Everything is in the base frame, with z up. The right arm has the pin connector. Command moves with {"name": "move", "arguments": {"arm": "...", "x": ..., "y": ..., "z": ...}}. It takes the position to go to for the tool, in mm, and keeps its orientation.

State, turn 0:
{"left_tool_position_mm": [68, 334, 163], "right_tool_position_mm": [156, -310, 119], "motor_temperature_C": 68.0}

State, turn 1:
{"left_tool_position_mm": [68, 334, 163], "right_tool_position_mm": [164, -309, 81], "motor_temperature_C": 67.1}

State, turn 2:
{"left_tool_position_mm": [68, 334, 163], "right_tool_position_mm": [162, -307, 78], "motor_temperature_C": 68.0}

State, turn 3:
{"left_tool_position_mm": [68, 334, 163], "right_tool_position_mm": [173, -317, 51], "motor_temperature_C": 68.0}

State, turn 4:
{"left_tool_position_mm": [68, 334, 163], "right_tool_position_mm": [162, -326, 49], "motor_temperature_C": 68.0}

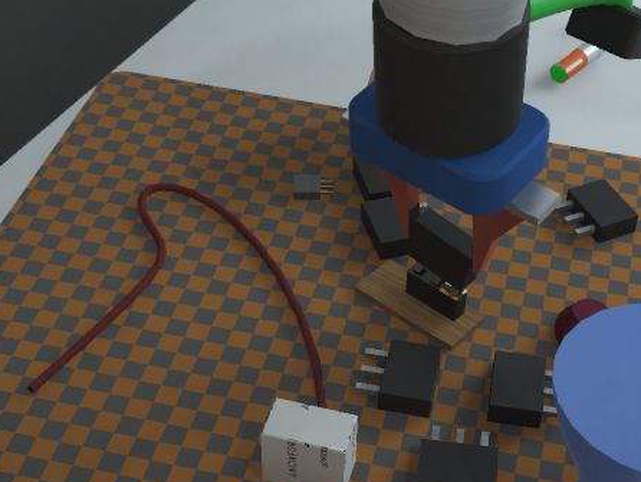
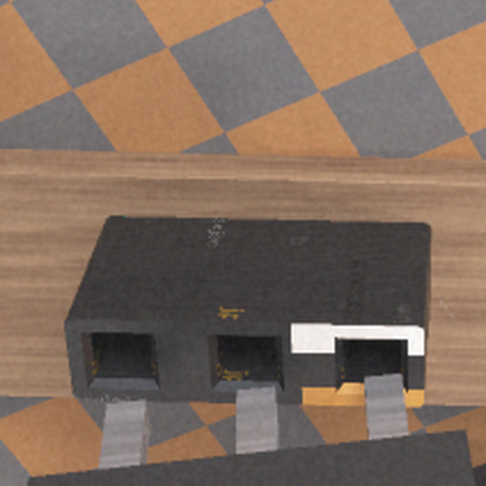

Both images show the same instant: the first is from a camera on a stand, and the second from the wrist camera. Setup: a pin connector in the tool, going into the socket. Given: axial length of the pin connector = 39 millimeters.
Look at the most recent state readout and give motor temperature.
68.0 C
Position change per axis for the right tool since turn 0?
[6, -16, -70]
